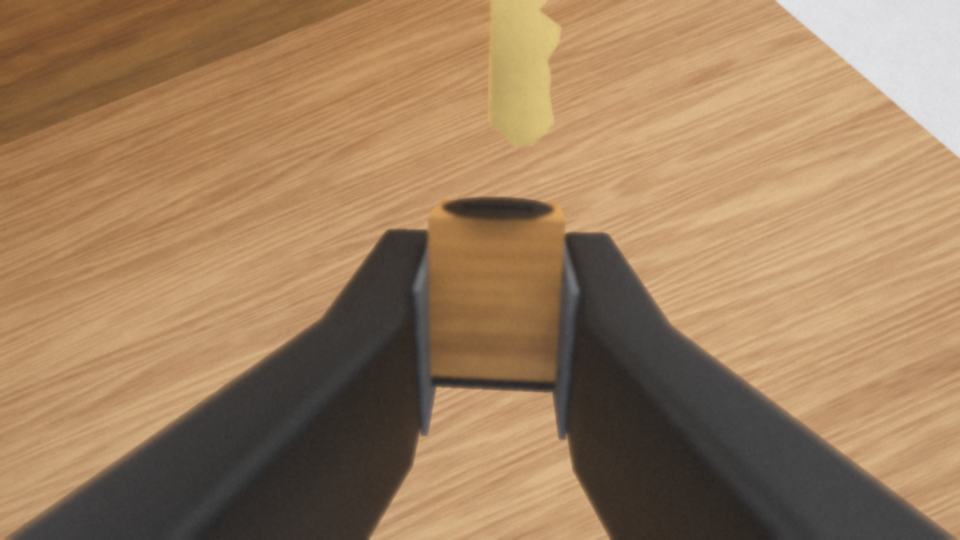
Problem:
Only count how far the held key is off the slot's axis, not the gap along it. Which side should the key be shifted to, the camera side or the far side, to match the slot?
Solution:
The camera side, 4.3 mm.
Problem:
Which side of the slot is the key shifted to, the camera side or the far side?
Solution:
The far side, 4.3 mm.
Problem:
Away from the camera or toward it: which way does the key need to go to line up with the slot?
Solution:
toward
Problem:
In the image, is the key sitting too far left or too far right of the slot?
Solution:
Right
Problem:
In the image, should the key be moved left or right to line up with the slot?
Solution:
Left
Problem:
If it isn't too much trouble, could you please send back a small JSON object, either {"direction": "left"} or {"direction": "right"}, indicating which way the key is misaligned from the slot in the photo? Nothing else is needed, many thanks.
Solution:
{"direction": "right"}
